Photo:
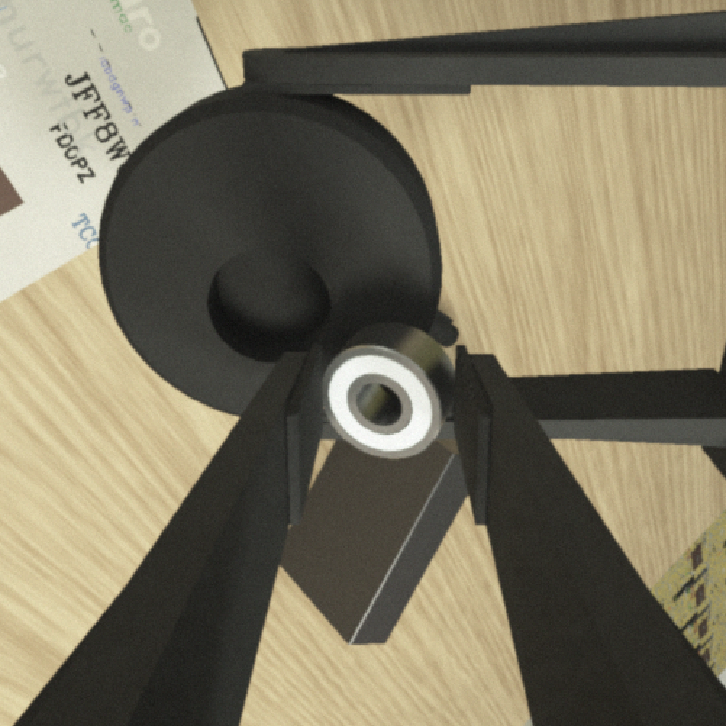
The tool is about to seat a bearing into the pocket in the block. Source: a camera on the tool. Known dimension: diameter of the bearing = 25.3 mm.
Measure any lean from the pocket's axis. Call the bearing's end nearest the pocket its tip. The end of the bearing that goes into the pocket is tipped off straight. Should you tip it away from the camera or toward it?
away
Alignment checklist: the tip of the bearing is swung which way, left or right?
right
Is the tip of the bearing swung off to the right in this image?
Yes.
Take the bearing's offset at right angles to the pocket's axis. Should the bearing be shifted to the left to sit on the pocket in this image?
Yes
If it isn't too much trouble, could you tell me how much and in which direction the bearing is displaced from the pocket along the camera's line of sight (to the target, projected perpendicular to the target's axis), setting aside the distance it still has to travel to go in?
8.0 mm away from the camera
